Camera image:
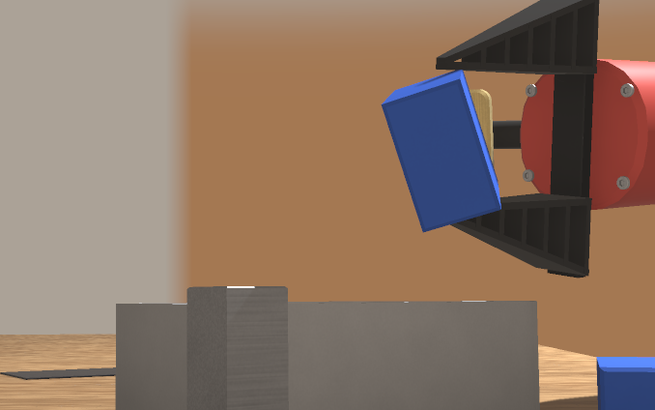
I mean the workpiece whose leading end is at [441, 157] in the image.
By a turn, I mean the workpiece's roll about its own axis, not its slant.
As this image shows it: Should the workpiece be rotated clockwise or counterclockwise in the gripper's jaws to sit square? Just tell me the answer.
clockwise

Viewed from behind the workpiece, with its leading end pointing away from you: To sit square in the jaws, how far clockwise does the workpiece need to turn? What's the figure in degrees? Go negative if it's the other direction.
-19

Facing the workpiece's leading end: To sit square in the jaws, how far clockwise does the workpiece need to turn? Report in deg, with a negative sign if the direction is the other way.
+19

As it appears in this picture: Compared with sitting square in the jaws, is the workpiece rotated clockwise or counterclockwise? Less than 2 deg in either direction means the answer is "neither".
counterclockwise
